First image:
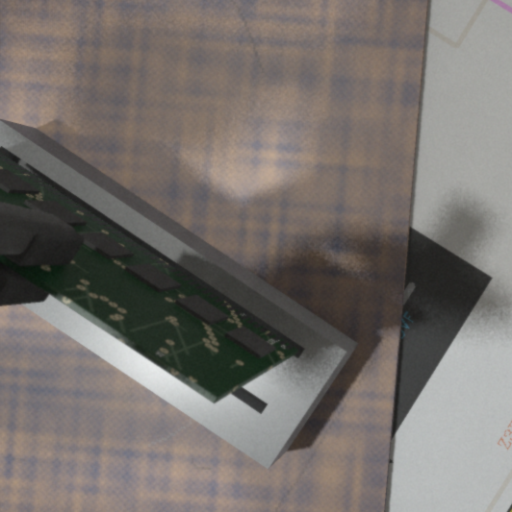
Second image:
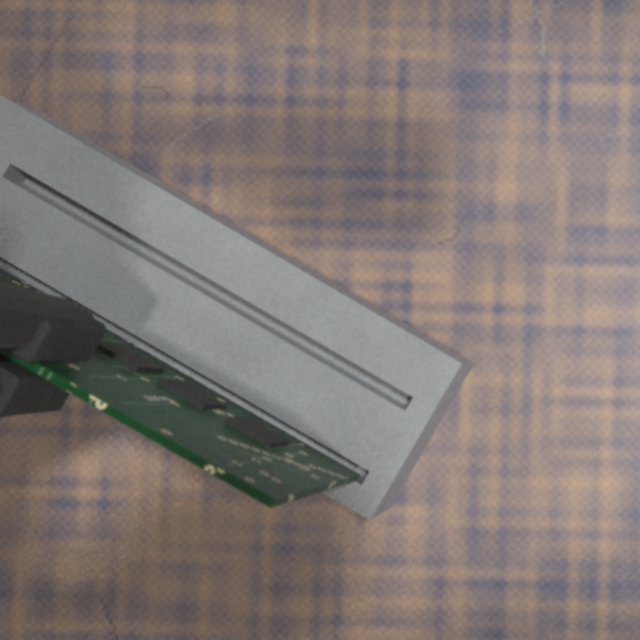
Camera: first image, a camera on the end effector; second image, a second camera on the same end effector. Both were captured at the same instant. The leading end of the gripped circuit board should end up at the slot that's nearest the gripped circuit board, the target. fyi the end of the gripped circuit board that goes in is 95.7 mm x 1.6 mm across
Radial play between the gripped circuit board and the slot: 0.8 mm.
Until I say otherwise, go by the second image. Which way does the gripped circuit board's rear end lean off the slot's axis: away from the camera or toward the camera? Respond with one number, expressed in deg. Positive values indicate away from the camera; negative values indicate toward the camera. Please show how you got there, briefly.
If it were straight, the gripped circuit board would be seen about 29° from end-on
It's seen about 28° from end-on
Its rear end leans 29 - 28 = 1° toward the camera, so its leading end points away from the camera
Answer: -1

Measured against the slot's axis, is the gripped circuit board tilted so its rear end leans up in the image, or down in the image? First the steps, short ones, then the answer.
Leading end at (156, 362)
20 mm back along its center line: (98, 356)
If it were straight, that would be at (94, 361)
The difference has a component of 5.4 px up in the image
At about 5.51 px/mm, that's 5.4 / 5.51 = 1.0 mm
Its rear end leans asin(1.0 / 20) = 3° that way, so its leading end points down in the image
Answer: up

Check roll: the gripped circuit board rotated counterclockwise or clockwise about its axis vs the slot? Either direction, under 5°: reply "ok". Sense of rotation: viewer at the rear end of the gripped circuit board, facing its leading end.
ok
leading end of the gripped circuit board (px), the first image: (145, 251)
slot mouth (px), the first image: (149, 252)
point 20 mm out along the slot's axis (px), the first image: (103, 252)
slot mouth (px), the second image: (163, 361)
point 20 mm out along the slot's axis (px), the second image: (103, 360)
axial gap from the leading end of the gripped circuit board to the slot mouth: 2.4 mm
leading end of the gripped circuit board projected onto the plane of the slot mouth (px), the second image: (163, 362)
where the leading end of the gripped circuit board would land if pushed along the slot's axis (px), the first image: (150, 251)

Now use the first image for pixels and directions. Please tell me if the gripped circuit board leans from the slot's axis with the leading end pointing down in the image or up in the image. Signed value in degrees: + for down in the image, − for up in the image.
-3

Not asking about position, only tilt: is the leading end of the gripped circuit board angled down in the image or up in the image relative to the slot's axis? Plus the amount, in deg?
up, 3°
